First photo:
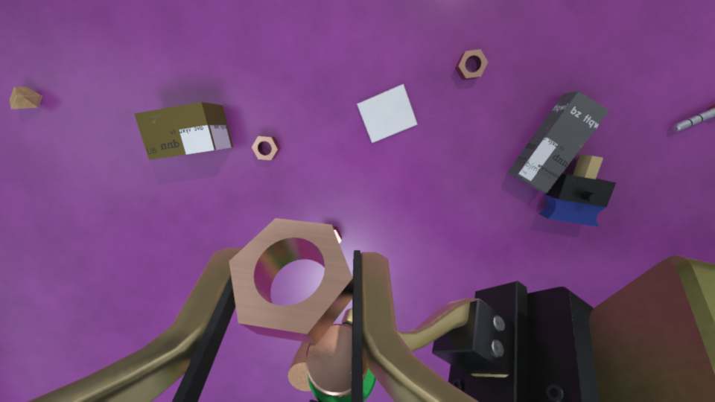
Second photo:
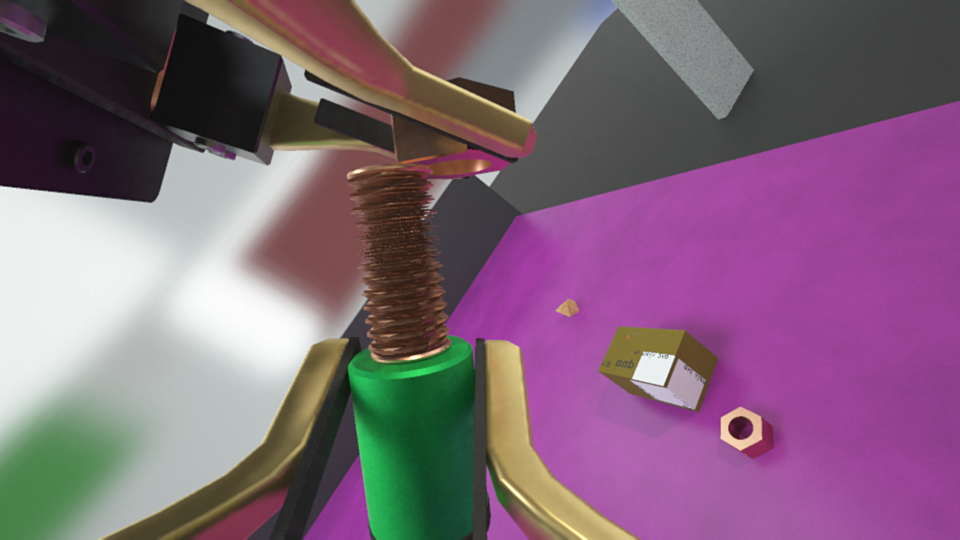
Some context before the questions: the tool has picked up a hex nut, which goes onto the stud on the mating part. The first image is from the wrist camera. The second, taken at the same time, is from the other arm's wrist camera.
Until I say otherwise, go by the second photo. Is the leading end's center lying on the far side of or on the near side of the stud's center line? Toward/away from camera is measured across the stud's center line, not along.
far side
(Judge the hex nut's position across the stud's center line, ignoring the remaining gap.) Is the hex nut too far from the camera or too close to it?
Too far from the camera, by 10.4 mm.
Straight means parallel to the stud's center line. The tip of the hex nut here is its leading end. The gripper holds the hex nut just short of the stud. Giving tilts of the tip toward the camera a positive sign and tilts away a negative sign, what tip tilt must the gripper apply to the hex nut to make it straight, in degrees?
-2.4°
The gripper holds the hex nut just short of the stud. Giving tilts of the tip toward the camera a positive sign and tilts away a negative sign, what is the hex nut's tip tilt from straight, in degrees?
+2.4°
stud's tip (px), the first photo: [337, 357]
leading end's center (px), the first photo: [301, 287]
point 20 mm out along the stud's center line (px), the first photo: [328, 339]
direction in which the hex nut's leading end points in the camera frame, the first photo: [0.04, 0.56, 0.83]
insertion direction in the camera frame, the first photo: [-0.01, 0.56, 0.83]
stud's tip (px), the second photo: [389, 170]
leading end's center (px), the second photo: [455, 167]
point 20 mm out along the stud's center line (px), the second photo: [371, 18]
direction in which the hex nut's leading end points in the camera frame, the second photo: [0.11, 0.99, 0.07]
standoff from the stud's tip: 0.0012 m
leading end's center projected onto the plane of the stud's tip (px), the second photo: [456, 175]
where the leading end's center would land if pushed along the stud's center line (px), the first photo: [301, 289]
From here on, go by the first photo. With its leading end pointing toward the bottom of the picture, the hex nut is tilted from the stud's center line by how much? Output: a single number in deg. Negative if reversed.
0.3
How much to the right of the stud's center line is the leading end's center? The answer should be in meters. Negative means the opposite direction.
-0.0077
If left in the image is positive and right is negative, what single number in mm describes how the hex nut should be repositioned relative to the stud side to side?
-7.7 mm
